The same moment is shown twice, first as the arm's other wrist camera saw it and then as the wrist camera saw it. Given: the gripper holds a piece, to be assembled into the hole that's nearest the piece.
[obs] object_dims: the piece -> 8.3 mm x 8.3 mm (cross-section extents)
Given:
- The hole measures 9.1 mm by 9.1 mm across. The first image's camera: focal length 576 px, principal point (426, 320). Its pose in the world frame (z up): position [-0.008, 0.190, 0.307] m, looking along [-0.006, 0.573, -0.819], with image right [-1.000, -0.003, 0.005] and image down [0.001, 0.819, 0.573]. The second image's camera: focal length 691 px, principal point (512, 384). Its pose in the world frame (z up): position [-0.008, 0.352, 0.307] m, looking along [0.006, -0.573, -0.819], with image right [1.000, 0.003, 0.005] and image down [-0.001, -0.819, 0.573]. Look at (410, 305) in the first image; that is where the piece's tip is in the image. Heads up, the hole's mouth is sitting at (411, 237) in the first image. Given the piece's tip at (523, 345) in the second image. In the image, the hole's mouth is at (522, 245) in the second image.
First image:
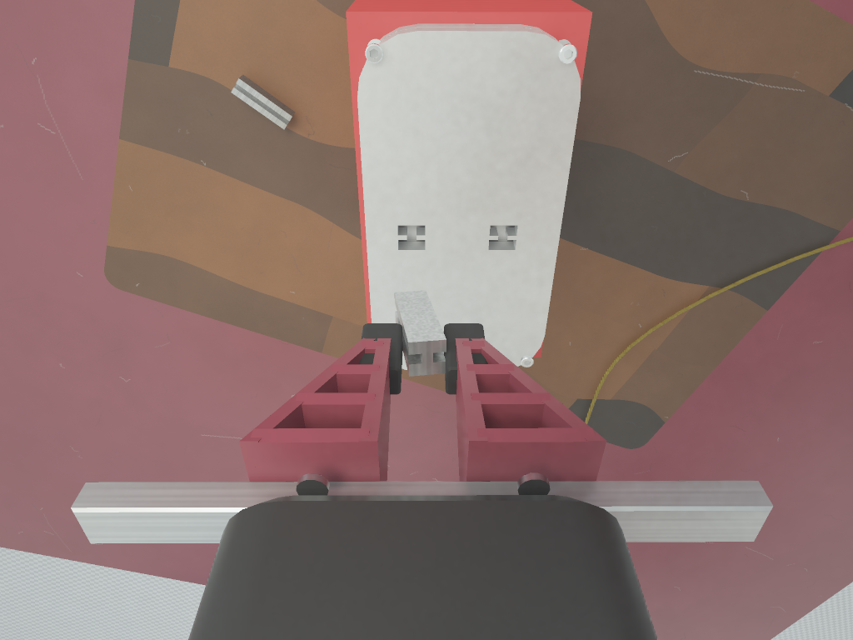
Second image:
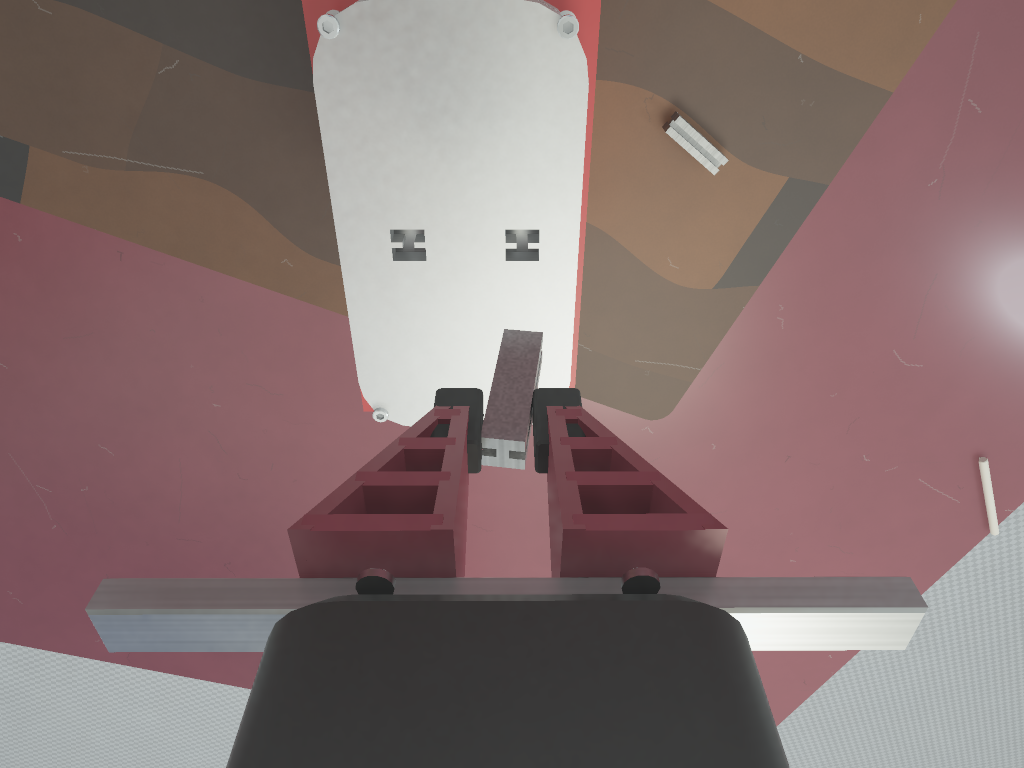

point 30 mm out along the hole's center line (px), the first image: (409, 285)
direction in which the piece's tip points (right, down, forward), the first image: [-0.15, -0.40, 0.90]
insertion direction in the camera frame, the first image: [-0.01, -0.57, 0.82]
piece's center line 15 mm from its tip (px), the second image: (513, 395)
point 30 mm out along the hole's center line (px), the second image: (524, 298)
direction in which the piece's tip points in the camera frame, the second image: [0.14, -0.71, 0.69]
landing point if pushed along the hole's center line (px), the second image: (520, 256)
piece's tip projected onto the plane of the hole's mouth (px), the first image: (412, 229)

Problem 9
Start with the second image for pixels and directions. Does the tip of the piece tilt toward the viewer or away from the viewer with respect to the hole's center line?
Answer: toward

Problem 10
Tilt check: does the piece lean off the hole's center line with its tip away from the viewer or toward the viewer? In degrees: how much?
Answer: 11° toward

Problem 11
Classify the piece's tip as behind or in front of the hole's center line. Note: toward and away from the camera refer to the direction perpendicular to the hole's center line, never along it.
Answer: behind

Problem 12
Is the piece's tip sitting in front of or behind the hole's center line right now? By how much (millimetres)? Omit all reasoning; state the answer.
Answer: 3.0 mm behind

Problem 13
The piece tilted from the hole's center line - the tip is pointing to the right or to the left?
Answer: right
